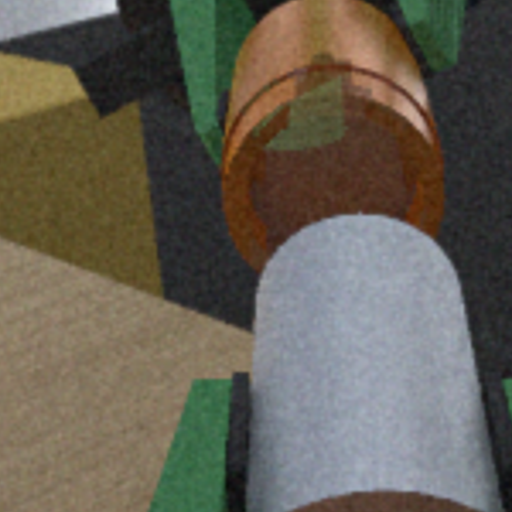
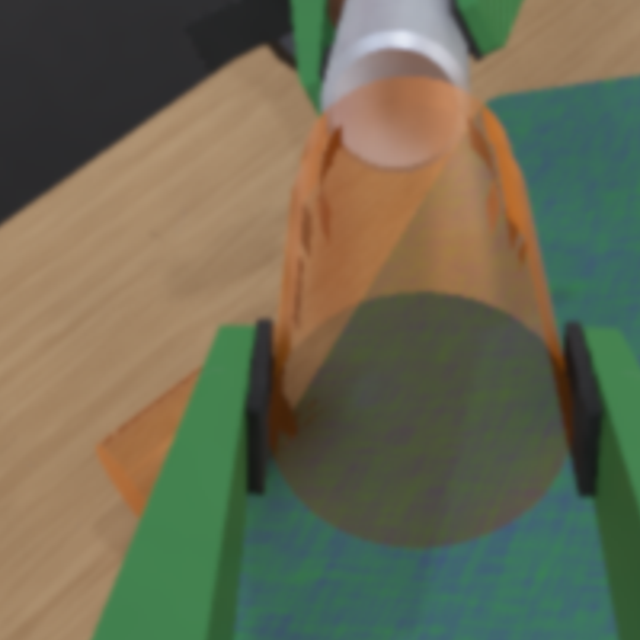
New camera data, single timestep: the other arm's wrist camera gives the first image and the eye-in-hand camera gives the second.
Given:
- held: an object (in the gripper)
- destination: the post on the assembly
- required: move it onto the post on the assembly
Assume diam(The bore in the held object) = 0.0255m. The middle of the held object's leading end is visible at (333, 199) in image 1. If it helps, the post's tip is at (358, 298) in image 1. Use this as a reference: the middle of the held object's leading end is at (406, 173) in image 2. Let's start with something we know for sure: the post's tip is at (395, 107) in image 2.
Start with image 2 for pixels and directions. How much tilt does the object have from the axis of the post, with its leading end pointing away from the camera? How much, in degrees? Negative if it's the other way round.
-5

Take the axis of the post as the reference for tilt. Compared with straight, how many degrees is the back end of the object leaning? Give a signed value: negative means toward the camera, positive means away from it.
+5°

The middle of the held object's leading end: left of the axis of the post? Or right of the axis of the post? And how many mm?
Right, 2.7 mm

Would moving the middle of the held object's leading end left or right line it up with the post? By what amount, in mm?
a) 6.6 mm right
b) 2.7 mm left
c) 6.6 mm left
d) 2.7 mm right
b

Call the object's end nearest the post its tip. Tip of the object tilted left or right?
Left

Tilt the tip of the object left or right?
Right
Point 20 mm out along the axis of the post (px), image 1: (353, 224)
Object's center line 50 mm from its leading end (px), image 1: (327, 101)
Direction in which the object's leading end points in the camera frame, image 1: [0.00, 0.26, -0.96]
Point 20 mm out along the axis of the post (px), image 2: (390, 148)
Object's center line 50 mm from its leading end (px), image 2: (417, 368)
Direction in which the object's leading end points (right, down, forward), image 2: [-0.01, -0.35, 0.94]
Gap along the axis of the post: 30.4 mm
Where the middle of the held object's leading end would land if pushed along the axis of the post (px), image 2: (411, 108)
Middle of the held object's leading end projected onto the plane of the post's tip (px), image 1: (338, 307)

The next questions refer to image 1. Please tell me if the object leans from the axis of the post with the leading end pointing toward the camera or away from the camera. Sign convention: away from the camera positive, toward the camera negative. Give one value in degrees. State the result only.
-6

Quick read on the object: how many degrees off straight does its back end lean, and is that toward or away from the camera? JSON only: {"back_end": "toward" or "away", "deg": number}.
{"back_end": "away", "deg": 6}

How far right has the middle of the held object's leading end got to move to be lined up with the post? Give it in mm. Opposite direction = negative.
2.5
